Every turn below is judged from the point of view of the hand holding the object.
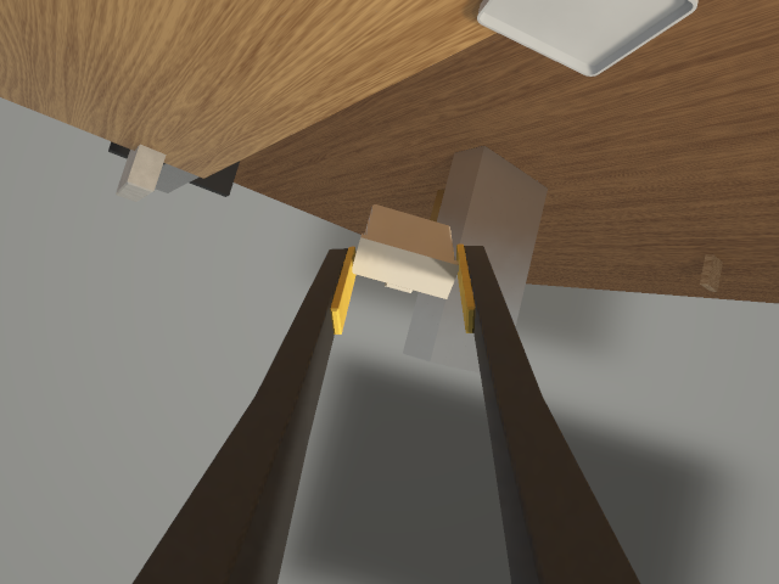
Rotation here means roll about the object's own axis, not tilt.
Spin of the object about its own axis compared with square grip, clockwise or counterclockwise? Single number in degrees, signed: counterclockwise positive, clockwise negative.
-19
